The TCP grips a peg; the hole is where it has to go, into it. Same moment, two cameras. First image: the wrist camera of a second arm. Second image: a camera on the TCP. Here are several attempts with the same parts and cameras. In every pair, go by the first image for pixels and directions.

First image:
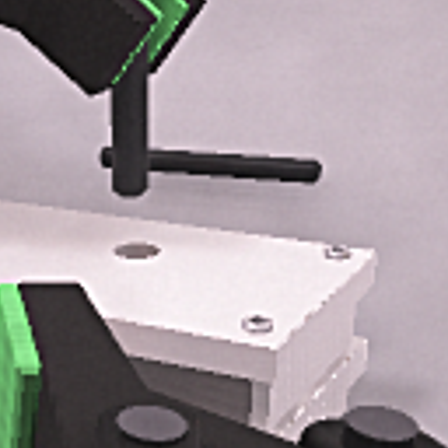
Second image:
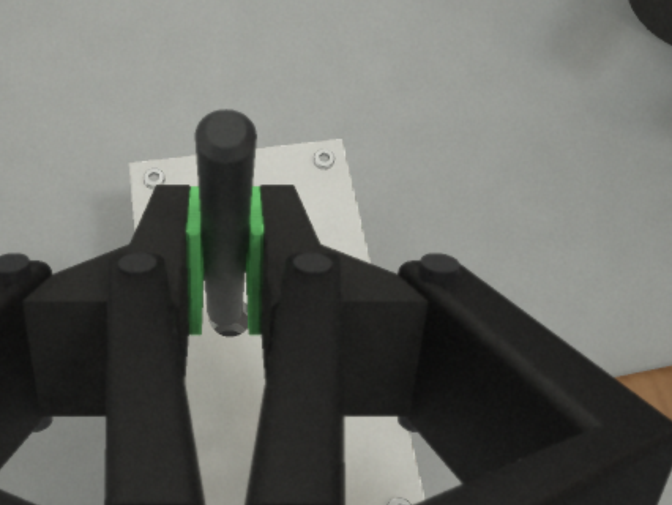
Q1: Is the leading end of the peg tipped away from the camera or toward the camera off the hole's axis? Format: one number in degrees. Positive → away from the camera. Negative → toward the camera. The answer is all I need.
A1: -1

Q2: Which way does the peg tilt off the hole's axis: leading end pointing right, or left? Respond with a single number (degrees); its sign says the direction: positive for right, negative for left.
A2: 1

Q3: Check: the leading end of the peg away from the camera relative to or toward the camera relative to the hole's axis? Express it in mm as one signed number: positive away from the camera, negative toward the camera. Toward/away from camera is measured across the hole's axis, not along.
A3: 2.2

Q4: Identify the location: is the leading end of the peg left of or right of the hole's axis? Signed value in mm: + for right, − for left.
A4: -1.3

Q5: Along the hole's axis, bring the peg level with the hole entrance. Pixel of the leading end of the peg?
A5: [129, 247]

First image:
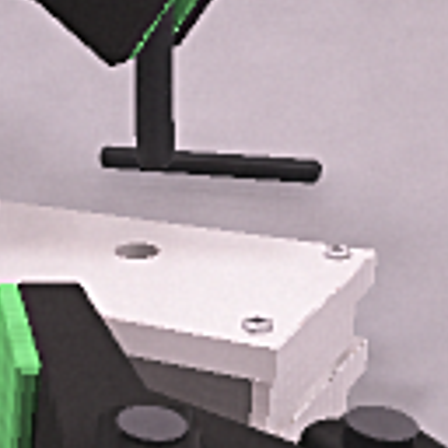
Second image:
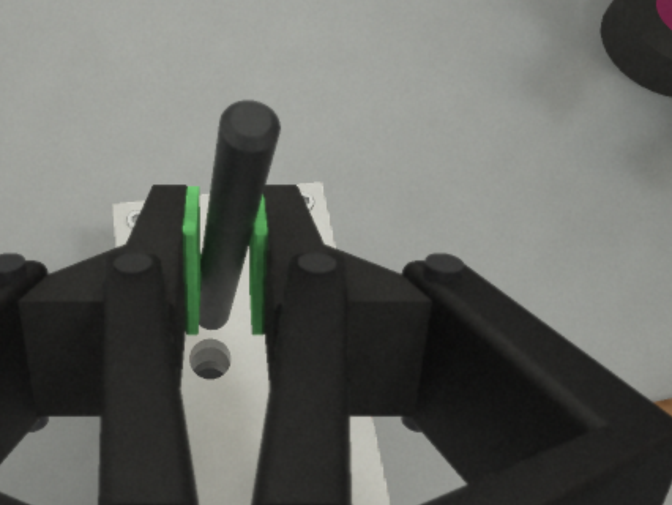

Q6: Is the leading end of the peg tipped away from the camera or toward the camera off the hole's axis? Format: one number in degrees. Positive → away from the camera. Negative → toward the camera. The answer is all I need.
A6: 3

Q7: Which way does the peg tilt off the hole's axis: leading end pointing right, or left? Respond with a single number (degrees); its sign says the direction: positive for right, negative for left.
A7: 2

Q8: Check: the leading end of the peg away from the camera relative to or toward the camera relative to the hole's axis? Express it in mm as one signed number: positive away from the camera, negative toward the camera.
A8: -2.1

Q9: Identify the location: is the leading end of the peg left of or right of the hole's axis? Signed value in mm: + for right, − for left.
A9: 3.2

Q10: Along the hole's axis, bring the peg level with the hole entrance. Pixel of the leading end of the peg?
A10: [153, 254]

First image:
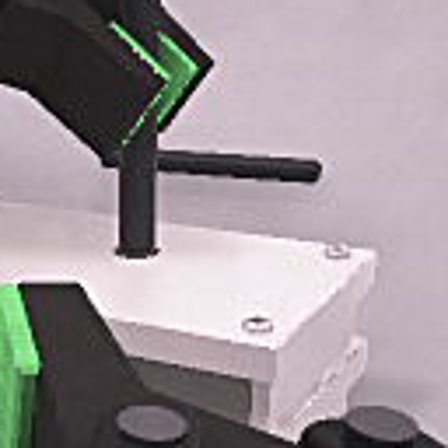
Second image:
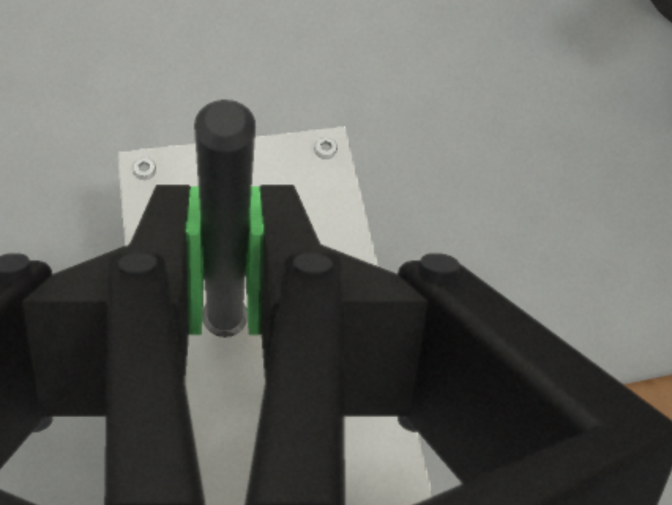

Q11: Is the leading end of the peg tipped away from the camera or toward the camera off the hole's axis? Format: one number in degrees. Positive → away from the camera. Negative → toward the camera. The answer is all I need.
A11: 0

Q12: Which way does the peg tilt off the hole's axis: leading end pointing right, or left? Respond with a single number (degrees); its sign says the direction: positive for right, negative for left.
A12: 0

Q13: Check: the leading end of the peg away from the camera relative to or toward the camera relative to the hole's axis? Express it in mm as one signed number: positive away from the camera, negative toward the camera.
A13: 0.0

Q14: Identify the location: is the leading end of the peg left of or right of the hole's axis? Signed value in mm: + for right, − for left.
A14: 0.0

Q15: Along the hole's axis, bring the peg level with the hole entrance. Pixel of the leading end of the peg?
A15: [136, 251]

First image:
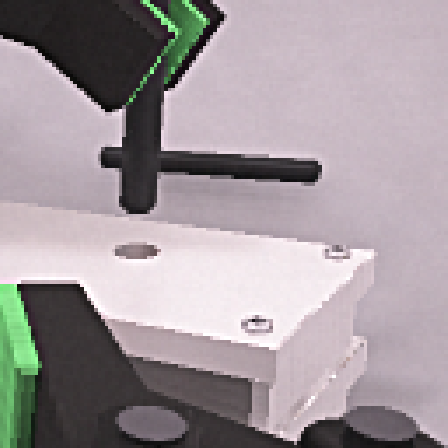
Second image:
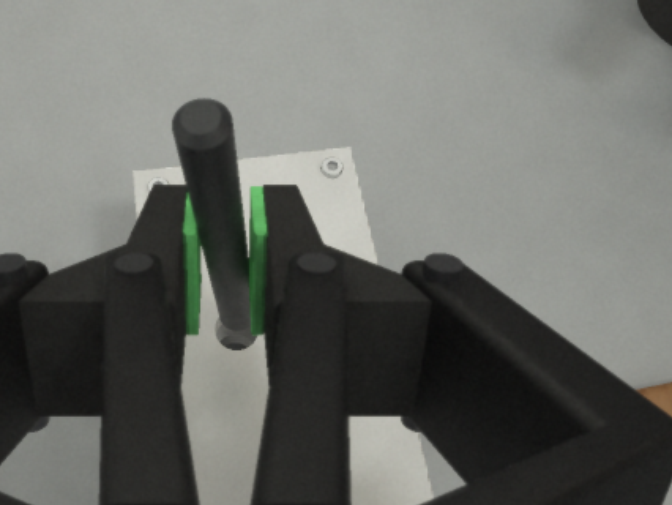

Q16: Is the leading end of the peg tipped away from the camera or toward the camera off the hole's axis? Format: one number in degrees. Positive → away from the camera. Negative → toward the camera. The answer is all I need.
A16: -3

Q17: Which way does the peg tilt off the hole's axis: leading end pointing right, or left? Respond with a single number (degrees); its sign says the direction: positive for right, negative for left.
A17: -3

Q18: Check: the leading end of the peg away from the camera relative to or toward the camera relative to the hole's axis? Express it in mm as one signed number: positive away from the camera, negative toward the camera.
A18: -0.1

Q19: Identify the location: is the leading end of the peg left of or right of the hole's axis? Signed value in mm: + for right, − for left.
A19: 0.0

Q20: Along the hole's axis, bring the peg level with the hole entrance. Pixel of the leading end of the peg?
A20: [136, 251]

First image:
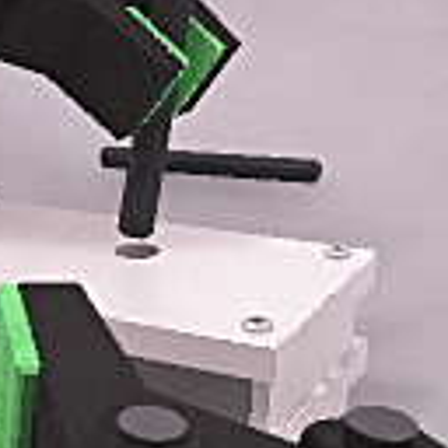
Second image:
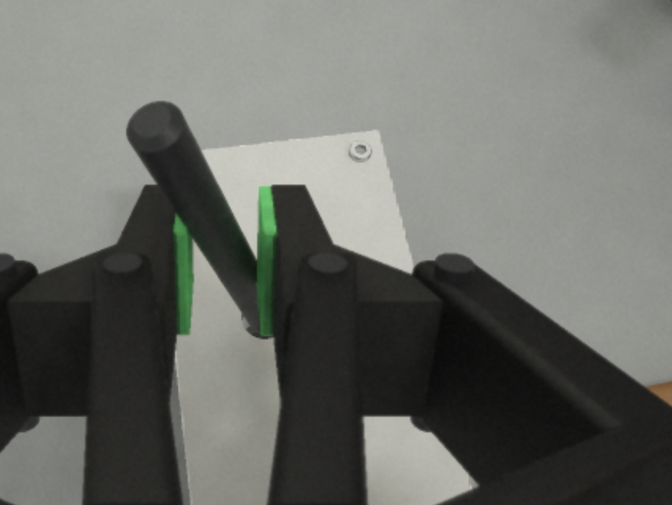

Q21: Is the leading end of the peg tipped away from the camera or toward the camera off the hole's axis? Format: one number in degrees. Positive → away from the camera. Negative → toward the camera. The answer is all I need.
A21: -11

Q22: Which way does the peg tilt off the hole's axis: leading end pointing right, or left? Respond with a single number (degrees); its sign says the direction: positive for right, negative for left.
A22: -8

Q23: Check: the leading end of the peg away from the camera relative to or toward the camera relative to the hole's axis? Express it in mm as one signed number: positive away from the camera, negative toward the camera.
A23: 0.3

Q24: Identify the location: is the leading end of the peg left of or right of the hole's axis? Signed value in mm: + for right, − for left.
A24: -0.5

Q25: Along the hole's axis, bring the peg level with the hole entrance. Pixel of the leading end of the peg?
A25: [134, 250]
